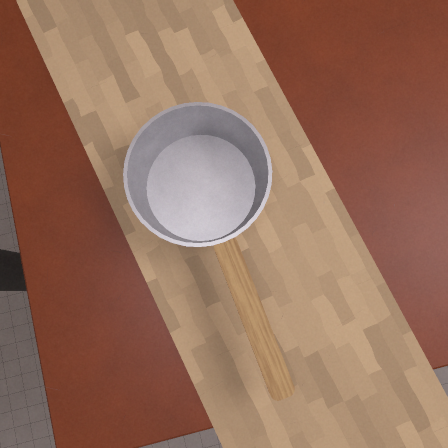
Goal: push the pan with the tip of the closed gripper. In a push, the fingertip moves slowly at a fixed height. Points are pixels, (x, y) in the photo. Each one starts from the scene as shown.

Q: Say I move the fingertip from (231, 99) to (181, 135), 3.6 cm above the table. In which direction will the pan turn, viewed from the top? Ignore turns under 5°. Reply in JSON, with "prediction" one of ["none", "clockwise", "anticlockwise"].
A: {"prediction": "anticlockwise"}

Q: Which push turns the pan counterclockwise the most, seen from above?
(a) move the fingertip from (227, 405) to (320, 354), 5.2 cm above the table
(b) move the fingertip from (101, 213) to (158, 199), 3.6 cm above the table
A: (a)

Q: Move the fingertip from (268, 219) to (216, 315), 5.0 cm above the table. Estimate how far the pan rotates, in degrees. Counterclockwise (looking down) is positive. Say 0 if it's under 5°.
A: -21

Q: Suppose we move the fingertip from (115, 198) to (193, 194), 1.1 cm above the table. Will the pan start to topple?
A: No.

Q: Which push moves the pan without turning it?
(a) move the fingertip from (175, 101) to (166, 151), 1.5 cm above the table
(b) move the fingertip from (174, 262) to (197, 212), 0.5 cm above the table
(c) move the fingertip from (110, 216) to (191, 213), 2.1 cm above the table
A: (b)
